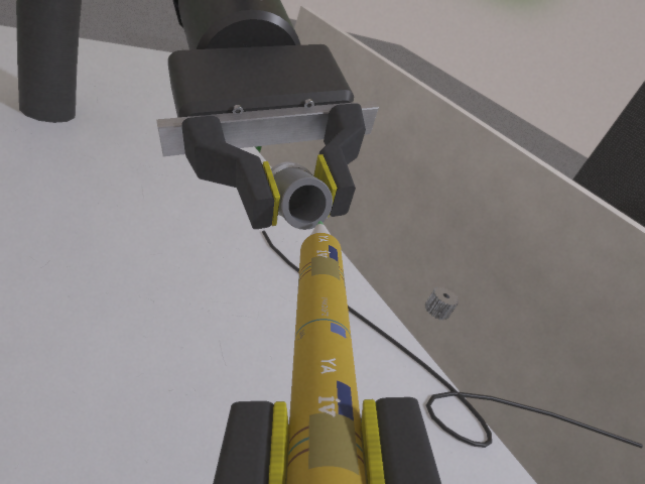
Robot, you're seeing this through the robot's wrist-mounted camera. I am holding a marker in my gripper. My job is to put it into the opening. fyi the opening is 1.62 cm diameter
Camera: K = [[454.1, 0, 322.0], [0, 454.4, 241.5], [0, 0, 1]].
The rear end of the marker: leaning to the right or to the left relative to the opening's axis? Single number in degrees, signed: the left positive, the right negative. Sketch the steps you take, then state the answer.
Leading end at [320, 222]
50 mm back along its center line: [321, 284]
If it were straight, that would be at [372, 266]
The difference has a component of 47.6 px to the left
At about 2.96 px/mm, that's 47.6 / 2.96 = 16.1 mm
Its rear end leans asin(16.1 / 50) = 19° that way, so its leading end points to the right
Answer: 19
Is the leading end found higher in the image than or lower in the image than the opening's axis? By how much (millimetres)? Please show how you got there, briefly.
Leading end at [320, 222], opening at [307, 204]
Gap along the axis ≈ 2.1 mm
Pushed straight in, it lands at [318, 221]
Its miss has a component of 17.9 px toward the bottom of the picture
Scale that way ≈ 2.33 px/mm
Offset = 17.9 / 2.33 = 7.7 mm
Answer: Lower, 7.7 mm
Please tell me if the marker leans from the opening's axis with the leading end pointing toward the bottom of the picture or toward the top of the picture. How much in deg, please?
Up, 6 degrees
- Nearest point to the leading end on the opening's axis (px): [309, 205]
